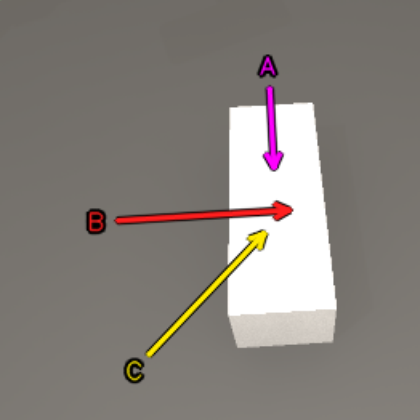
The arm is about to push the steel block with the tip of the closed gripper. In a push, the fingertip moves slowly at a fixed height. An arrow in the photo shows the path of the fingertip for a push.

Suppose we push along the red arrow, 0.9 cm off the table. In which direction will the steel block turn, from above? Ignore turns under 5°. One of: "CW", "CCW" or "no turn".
CW
